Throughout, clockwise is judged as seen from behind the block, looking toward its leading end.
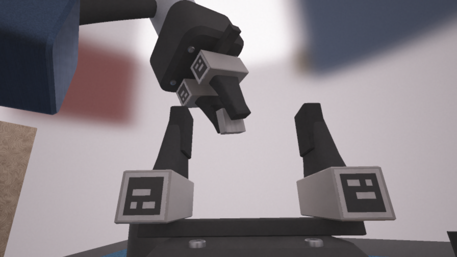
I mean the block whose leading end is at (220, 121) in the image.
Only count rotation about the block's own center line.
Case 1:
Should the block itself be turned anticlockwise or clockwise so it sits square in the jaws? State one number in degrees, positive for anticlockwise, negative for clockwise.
-17
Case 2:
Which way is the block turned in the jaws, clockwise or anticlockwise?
anticlockwise
